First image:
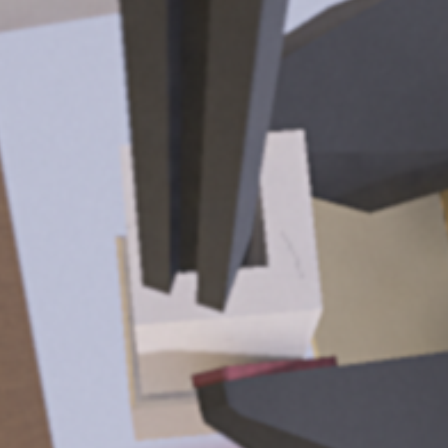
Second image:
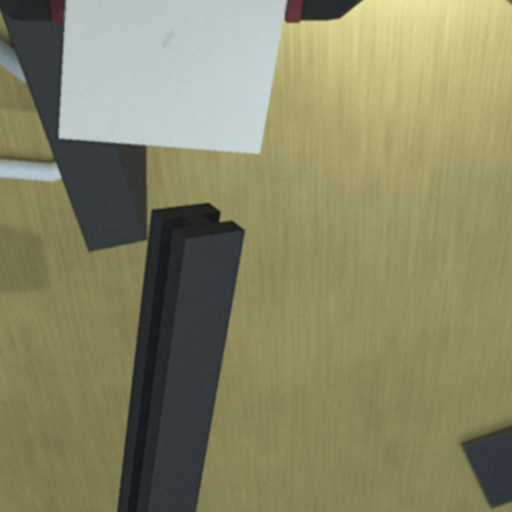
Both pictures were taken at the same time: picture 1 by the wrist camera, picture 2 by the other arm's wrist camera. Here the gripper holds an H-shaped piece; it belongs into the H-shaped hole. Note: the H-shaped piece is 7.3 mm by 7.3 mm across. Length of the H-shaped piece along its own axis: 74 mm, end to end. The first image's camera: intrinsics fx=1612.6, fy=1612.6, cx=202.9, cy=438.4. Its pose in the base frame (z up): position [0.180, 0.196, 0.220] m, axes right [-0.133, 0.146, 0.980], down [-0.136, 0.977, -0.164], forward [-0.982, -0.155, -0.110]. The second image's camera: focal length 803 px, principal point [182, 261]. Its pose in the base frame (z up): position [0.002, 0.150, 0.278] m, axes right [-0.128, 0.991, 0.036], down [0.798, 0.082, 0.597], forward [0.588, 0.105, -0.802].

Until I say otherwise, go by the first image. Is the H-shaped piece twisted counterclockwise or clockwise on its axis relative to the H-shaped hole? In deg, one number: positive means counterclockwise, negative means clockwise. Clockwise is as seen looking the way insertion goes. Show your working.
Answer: Across its tip, its midline runs from [155, 246] to [237, 273]
Matched to the H-shaped hole, that would run from [153, 263] to [239, 256]
So it's rolled about 24° clockwise
Answer: -24
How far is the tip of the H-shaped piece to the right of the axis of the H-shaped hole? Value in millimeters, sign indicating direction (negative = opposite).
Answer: -1.8
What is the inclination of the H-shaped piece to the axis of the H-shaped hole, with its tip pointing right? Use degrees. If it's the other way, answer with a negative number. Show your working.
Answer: Tip at [196, 260]
30 mm back along its center line: [202, 137]
If it were straight, that would be at [202, 137]
The difference has a component of 0.0 px right
At about 15.15 px/mm, that's 0.0 / 15.15 = 0.0 mm
Its tail end leans asin(0.0 / 30) = 0° that way
Answer: 0
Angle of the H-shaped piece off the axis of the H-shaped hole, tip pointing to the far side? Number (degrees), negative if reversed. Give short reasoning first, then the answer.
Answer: If it were straight, the H-shaped piece would be seen about 16° from end-on
It's seen about 16° from end-on
Its tail end leans 16 - 16 = 0°
Answer: 0
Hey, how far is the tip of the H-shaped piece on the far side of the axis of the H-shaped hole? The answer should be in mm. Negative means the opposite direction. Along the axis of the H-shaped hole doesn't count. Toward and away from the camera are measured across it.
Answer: -6.6
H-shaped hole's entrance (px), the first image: [220, 226]
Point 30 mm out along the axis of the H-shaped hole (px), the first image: [231, 109]
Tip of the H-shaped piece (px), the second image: [197, 219]
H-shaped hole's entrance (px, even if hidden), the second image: [153, 114]
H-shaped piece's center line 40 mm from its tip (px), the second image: [157, 500]
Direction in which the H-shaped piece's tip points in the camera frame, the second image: [0.12, -0.88, -0.46]
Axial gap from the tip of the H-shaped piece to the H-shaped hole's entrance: 11.9 mm
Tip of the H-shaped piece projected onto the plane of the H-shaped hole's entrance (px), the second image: [213, 110]
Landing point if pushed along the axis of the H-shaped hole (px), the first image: [194, 295]
